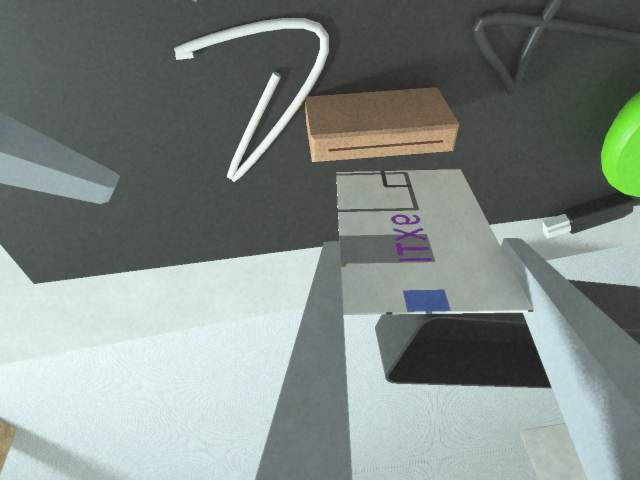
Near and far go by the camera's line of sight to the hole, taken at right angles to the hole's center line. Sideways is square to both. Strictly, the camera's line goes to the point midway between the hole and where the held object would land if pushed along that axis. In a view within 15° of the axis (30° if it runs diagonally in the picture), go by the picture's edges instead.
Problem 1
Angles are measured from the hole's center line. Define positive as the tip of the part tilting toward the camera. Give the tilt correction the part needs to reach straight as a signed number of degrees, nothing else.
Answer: 10.4
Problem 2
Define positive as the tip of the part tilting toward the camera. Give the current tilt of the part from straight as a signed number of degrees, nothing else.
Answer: -10.4
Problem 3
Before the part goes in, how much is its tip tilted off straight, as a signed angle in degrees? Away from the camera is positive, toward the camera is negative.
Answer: +10.4°
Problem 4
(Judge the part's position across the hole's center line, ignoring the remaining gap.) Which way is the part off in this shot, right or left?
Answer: It's off to the right.
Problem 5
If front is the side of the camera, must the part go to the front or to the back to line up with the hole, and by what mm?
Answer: To the front, 1 mm.
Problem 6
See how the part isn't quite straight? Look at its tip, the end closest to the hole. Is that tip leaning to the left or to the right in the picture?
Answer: Right
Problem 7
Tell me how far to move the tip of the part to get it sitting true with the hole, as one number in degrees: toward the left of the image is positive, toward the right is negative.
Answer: 2.2°
